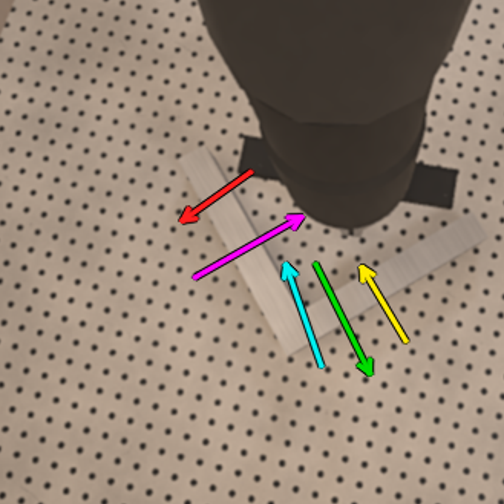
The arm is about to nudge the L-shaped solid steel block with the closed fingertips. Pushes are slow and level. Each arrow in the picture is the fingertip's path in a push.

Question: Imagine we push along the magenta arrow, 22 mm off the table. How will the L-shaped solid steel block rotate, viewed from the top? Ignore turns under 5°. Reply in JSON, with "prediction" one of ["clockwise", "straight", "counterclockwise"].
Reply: {"prediction": "clockwise"}

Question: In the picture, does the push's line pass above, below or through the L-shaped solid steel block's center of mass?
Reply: Above it

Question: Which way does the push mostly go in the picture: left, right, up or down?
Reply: right

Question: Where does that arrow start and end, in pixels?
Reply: From [195, 277] to [301, 216]
